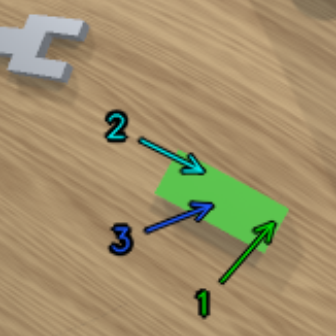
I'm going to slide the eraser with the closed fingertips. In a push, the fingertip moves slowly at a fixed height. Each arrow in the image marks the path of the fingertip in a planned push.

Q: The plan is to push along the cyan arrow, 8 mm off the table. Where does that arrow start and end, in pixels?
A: From (141, 140) to (201, 171)

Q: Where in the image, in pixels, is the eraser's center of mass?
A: (222, 201)

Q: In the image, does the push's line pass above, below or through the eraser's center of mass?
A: Above it

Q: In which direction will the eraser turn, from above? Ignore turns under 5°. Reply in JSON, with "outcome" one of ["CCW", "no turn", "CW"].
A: {"outcome": "CW"}
